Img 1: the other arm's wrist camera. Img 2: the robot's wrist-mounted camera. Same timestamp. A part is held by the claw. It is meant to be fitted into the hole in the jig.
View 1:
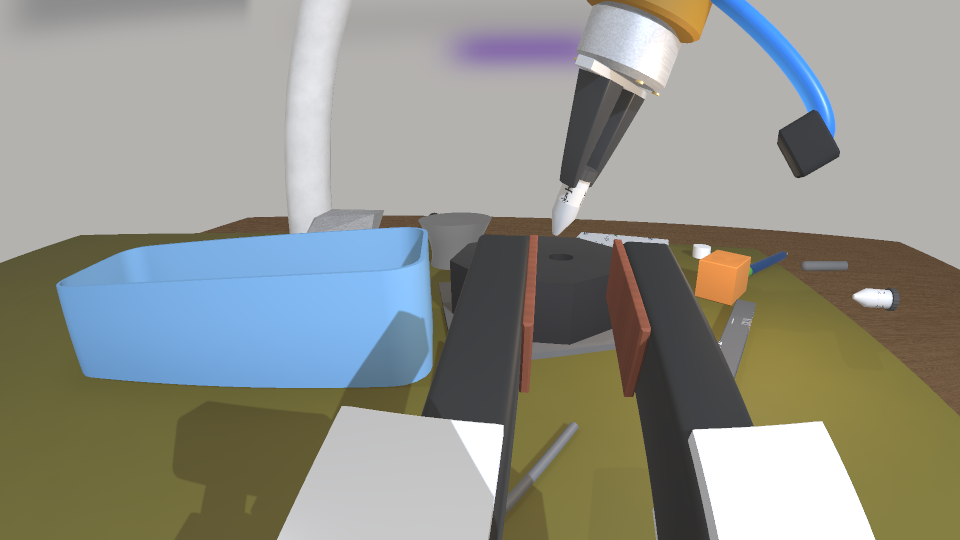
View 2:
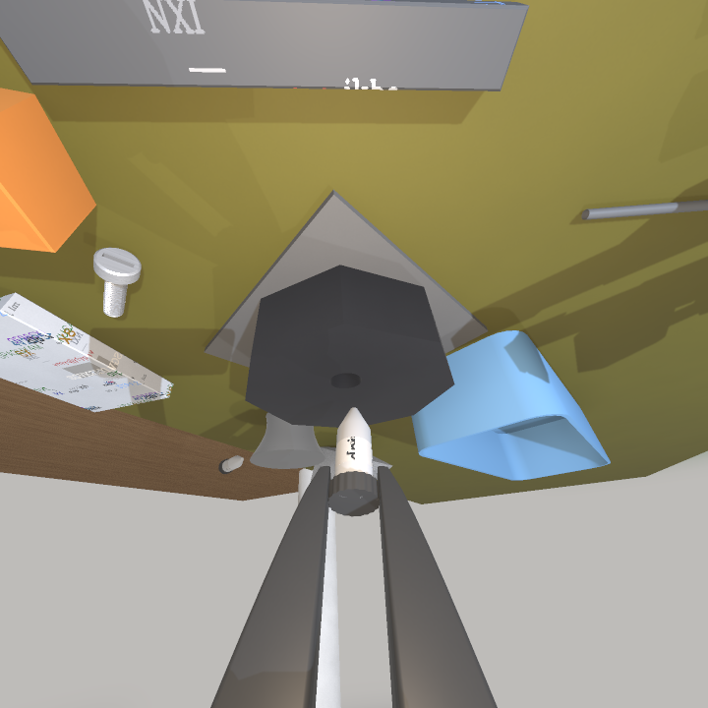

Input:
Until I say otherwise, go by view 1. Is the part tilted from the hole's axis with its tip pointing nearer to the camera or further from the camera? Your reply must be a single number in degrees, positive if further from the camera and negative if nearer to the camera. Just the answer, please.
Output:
7
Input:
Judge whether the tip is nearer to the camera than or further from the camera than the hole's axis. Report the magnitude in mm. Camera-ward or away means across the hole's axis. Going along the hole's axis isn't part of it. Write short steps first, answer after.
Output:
View 1: tip at (555, 234), hole at (561, 257)
View 2: tip at (353, 410), hole at (345, 381)
Let g be the gap along the axis, d the offset away from view 1's camera, and s the offset to the right in view 1
s ≈ -4.2 mm
In view 1 it looks 14.3 mm out along the axis: 0.96 g + 0.27 d = 14.3
In view 2 it looks 3.3 mm across the axis (right is positive): -0.89 d - 0.46 s = 3.3
Solving: g = 15.3 mm, d = -1.5 mm
So: nearer, 1.5 mm
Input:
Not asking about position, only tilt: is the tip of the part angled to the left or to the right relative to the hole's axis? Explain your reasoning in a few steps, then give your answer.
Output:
Tip at (555, 234)
30 mm back along its center line: (572, 191)
If it were straight, that would be at (555, 186)
The difference has a component of 17.1 px to the right
At about 1.62 px/mm, that's 17.1 / 1.62 = 10.6 mm
Its tail end leans asin(10.6 / 30) = 21° that way, so its tip points to the left
So: left
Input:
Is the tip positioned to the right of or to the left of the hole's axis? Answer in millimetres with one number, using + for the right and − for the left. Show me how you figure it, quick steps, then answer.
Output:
Tip at (555, 234), hole at (561, 257)
Gap along the axis ≈ 15.3 mm
Pushed straight in, it lands at (554, 257)
Its miss has a component of 6.6 px to the left
Scale that way ≈ 1.55 px/mm
Offset = 6.6 / 1.55 = 4.3 mm
So: -4.3
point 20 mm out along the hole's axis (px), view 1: (561, 226)
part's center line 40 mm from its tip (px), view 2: (353, 485)
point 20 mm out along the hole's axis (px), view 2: (347, 417)
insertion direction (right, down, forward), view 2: [-0.07, -0.82, 0.56]
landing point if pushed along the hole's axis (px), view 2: (352, 383)
